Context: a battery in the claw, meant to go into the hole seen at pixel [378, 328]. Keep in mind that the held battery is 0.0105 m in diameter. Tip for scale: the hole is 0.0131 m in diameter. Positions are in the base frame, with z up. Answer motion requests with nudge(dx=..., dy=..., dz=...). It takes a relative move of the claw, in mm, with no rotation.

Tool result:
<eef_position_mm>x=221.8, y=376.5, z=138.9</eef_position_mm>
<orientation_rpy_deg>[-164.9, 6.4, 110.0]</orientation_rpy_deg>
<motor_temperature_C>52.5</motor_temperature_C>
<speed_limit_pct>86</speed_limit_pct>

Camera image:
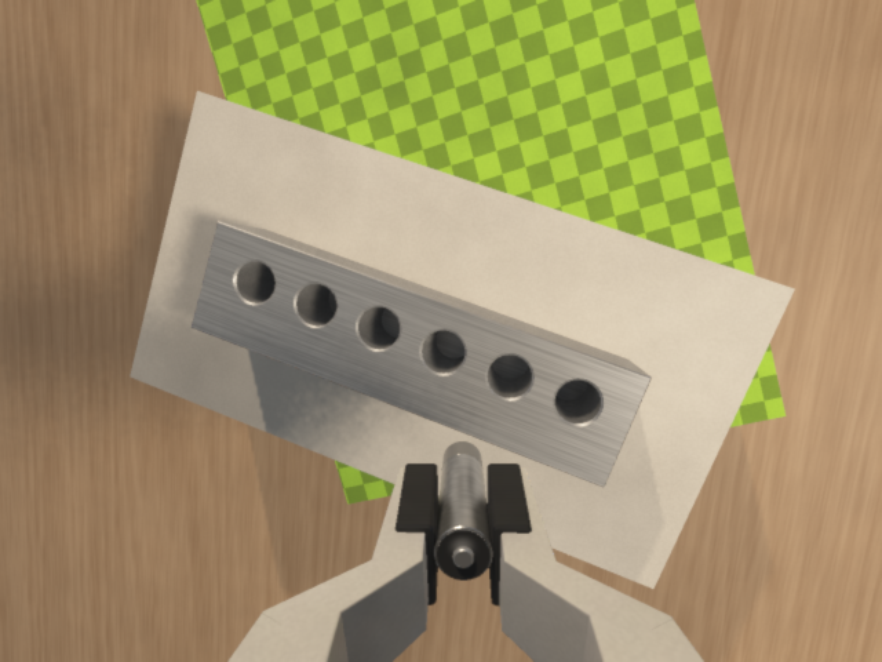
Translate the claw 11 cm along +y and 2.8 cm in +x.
nudge(dx=28.0, dy=110.0, dz=0.0)
